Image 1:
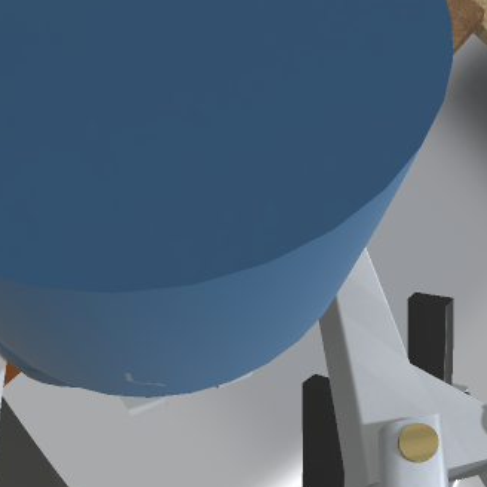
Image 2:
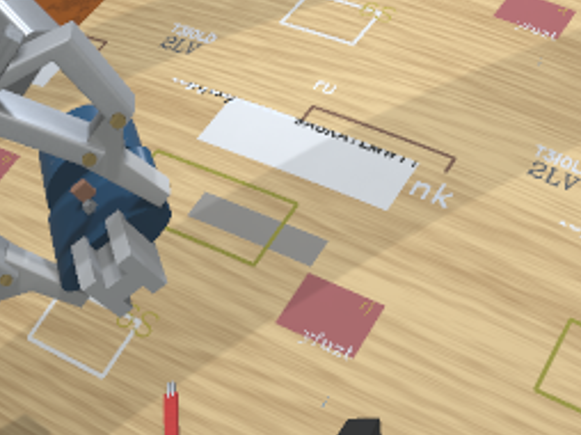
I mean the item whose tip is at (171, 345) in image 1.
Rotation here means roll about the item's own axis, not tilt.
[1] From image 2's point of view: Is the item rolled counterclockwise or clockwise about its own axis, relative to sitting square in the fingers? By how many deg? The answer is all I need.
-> 19 degrees clockwise
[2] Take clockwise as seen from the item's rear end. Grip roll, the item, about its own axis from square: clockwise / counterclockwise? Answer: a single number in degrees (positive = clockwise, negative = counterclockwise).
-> -19
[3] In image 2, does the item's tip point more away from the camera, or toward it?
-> Toward
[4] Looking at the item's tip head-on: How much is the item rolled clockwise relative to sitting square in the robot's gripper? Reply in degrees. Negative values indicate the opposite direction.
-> +19
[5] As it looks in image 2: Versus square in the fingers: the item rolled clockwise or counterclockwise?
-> Clockwise
